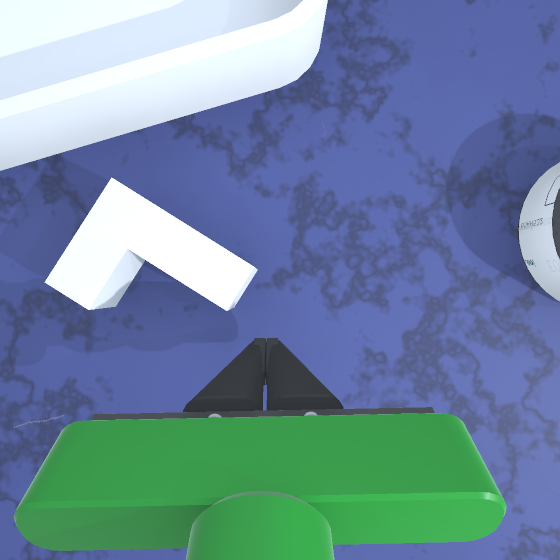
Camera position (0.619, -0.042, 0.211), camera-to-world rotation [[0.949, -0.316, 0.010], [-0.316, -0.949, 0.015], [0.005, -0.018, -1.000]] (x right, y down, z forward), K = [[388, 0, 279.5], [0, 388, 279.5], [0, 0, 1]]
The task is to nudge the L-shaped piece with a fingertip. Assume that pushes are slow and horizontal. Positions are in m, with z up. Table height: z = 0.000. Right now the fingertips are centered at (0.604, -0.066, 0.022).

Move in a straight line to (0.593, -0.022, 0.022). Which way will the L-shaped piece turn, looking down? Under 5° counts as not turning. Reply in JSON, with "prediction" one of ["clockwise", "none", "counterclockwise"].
{"prediction": "counterclockwise"}
